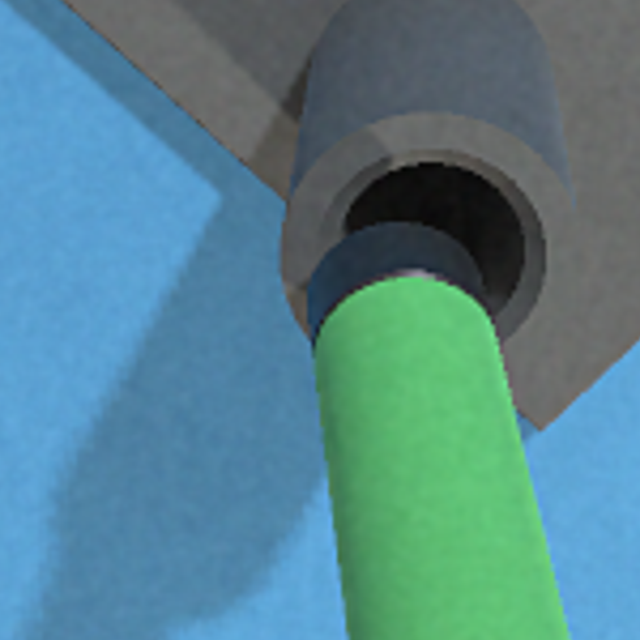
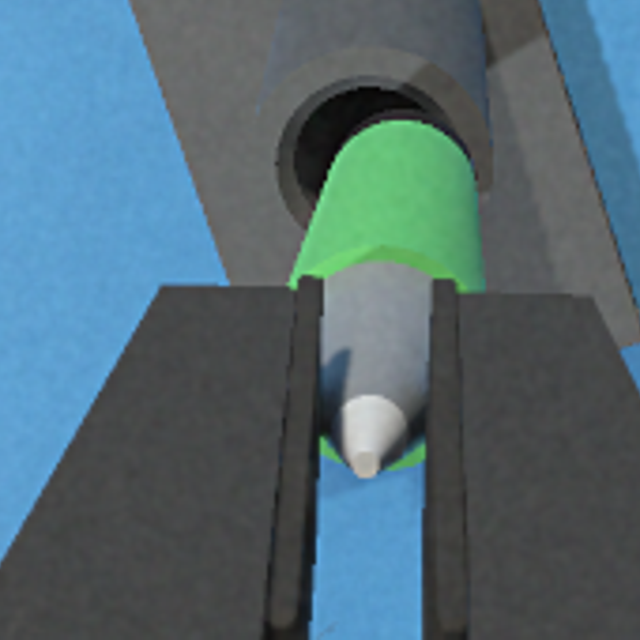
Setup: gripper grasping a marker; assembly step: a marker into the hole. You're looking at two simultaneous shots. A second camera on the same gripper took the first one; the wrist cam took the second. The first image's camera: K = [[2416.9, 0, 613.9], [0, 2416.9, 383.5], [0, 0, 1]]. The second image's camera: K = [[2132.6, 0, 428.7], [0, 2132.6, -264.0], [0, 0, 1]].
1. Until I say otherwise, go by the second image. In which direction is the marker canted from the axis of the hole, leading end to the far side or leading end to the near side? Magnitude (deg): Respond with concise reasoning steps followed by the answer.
Leading end at (403, 180)
50 mm back along its center line: (389, 286)
If it were straight, that would be at (396, 426)
The difference has a component of 133.0 px to the near side
At about 12.82 px/mm, that's 133.0 / 12.82 = 10.4 mm
Its rear end leans asin(10.4 / 50) = 12° that way, so its leading end points to the far side
=> 12° to the far side
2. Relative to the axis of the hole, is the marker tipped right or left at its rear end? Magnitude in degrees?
1° left
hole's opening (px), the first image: (431, 258)
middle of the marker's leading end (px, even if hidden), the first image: (394, 293)
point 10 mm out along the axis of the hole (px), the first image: (431, 302)
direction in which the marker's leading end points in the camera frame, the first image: [-0.17, -0.54, 0.83]
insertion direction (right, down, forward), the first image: [-0.07, -0.38, 0.92]
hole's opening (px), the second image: (369, 166)
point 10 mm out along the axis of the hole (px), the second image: (367, 204)
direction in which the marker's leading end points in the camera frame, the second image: [0.01, 0.05, 1.00]
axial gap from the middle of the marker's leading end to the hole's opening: 3.9 mm
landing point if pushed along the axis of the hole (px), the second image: (403, 166)
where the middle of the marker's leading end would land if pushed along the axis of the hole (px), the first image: (394, 276)
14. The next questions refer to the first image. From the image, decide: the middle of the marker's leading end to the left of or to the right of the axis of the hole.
left
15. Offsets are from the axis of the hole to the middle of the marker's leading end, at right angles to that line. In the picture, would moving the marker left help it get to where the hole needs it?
No
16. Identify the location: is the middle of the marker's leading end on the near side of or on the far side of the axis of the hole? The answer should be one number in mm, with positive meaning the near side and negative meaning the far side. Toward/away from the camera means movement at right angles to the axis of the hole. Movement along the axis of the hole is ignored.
-1.6
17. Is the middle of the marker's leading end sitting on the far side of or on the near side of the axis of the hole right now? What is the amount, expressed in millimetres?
1.6 mm to the far side
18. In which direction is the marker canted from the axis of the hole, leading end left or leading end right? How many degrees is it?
6° left
